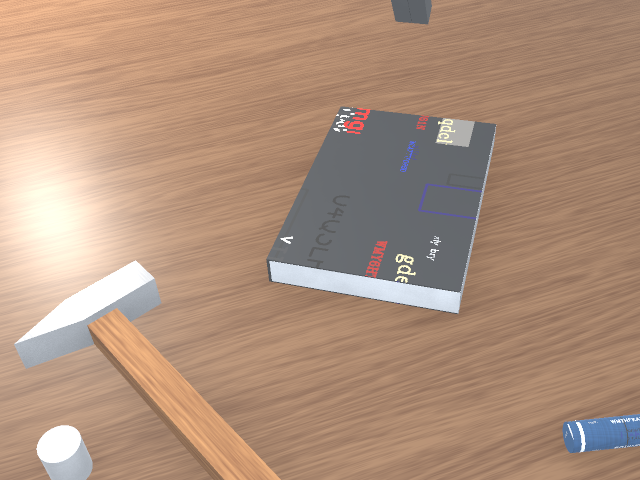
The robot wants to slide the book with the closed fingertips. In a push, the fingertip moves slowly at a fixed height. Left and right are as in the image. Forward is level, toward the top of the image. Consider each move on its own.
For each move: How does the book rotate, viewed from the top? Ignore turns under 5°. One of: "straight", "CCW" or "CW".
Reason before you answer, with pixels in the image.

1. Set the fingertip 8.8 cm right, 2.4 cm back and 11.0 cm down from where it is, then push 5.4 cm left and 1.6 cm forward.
Center of mass: [391, 196]
Path: [532, 164] to [455, 154]
Looking along the push, its line passes 5.4 cm right of the center of mass.
Pushing on the right turns it counterclockwise.
Answer: CCW

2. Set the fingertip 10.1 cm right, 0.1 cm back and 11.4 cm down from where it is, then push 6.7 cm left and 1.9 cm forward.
Center of mass: [391, 196]
Path: [542, 150] to [450, 139]
Looking along the push, its line passes 7.9 cm right of the center of mass.
Pushing on the right turns it counterclockwise.
Answer: CCW

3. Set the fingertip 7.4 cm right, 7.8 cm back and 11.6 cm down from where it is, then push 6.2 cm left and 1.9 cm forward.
Center of mass: [391, 196]
Path: [526, 218] to [432, 204]
Looking along the push, its line passes 0.1 cm left of the center of mass.
That leaves almost no lever to turn it.
Answer: straight

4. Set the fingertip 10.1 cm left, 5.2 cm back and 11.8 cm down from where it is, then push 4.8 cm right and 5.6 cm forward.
Center of mass: [391, 196]
Path: [274, 207] to [339, 158]
Looking along the push, its line passes 6.3 cm left of the center of mass.
Pushing on the left turns it clockwise.
Answer: CW

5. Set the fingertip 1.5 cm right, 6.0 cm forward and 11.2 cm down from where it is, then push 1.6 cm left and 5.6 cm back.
Center of mass: [391, 196]
Path: [420, 108] to [406, 149]
The line of the push goes through the center of mass.
That leaves almost no lever to turn it.
Answer: straight
